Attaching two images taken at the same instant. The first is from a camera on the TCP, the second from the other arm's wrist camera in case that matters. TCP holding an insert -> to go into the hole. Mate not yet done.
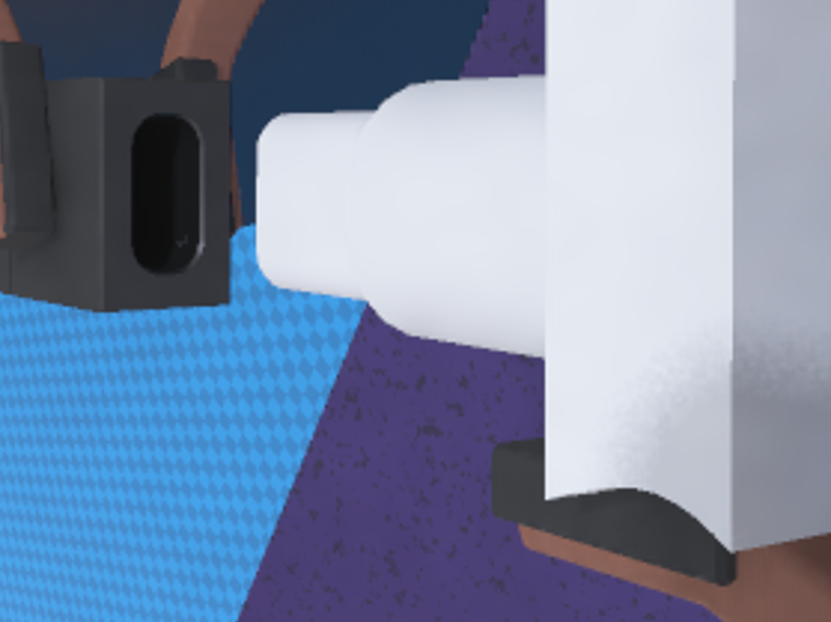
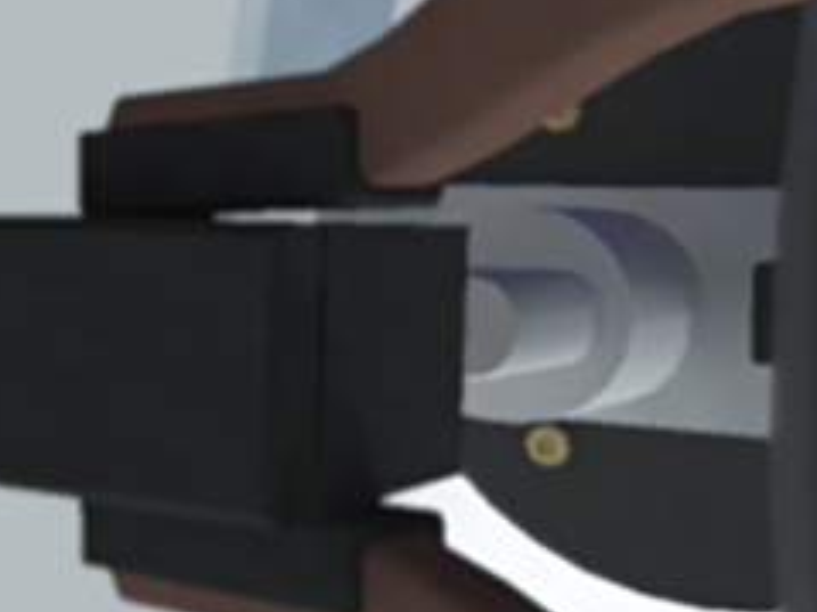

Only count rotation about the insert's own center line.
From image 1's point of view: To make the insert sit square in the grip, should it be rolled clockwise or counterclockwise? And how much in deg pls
0°
